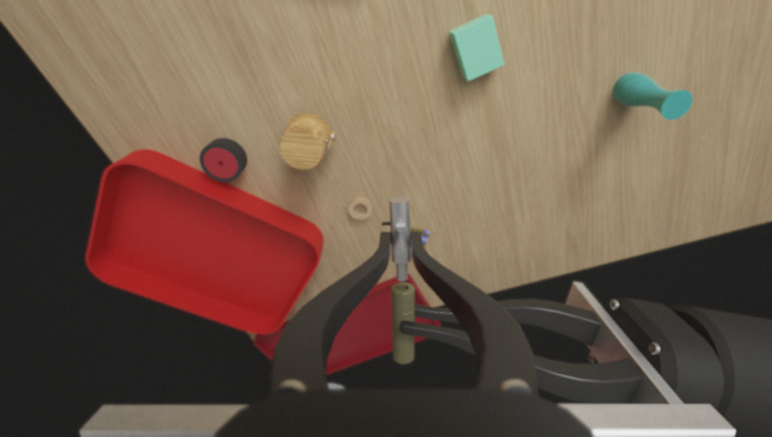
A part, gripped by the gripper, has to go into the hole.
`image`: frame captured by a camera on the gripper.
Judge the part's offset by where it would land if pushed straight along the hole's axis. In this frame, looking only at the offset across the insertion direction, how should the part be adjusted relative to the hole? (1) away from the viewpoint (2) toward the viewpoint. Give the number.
1

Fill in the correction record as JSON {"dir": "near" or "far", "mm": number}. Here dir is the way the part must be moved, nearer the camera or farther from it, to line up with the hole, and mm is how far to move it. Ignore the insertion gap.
{"dir": "far", "mm": 5.9}
